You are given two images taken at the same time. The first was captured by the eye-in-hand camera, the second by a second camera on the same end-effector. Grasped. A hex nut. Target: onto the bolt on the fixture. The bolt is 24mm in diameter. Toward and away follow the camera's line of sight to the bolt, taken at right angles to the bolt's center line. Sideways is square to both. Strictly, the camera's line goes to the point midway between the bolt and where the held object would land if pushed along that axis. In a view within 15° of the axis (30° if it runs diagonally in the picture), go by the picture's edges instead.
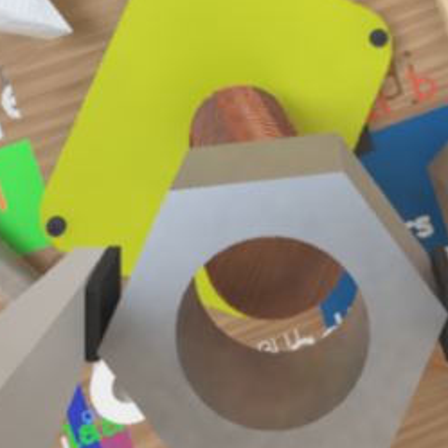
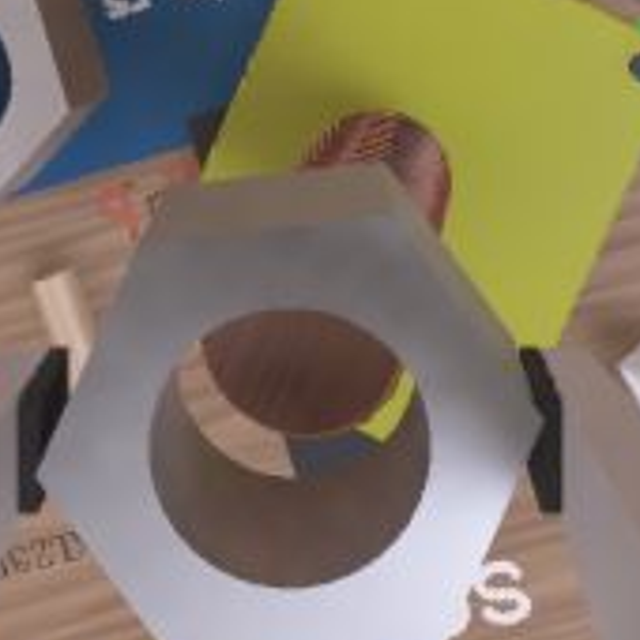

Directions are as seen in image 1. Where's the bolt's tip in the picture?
(277, 249)

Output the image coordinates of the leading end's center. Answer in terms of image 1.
(277, 268)

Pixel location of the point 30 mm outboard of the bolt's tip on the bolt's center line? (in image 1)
(308, 343)

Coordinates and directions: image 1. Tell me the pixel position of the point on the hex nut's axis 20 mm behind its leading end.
(272, 332)

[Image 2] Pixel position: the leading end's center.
(296, 358)

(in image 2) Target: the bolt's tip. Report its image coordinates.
(300, 333)

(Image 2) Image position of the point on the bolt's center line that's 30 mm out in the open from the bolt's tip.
(236, 455)

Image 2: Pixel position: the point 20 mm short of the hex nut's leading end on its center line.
(289, 446)

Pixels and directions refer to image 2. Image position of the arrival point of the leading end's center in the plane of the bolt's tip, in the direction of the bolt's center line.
(309, 333)

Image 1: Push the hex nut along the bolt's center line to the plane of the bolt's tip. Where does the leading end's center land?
(271, 249)

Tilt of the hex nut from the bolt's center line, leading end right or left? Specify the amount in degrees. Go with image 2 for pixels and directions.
left, 8°

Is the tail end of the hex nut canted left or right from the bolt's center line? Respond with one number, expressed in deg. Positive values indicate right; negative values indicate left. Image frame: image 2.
8

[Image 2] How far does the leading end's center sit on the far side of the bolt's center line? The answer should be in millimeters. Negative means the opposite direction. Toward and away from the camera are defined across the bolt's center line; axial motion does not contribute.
-0.4
